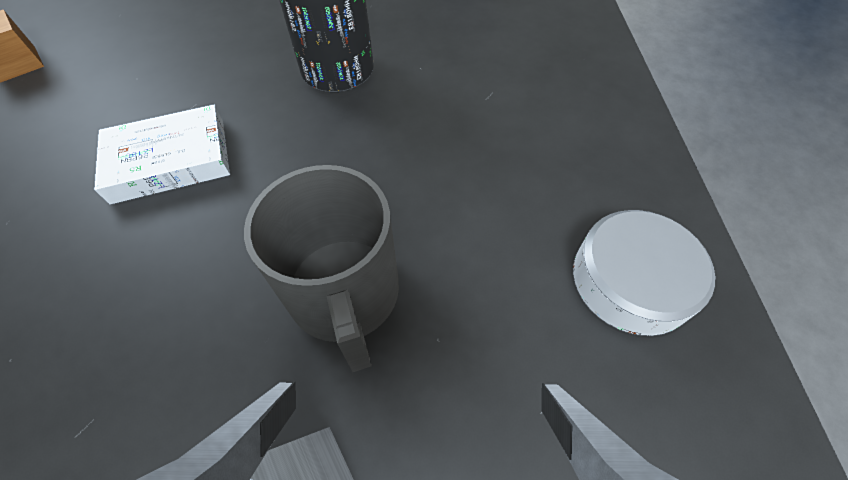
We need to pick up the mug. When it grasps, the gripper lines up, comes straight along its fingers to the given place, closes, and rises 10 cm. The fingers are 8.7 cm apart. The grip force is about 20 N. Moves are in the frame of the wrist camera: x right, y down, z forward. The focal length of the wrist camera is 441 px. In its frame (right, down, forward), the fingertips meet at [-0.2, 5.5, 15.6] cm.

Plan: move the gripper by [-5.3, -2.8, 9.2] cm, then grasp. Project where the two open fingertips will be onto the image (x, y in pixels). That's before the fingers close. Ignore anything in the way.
[248, 288] and [402, 288]

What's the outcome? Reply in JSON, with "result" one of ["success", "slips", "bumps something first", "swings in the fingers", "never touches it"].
{"result": "success"}
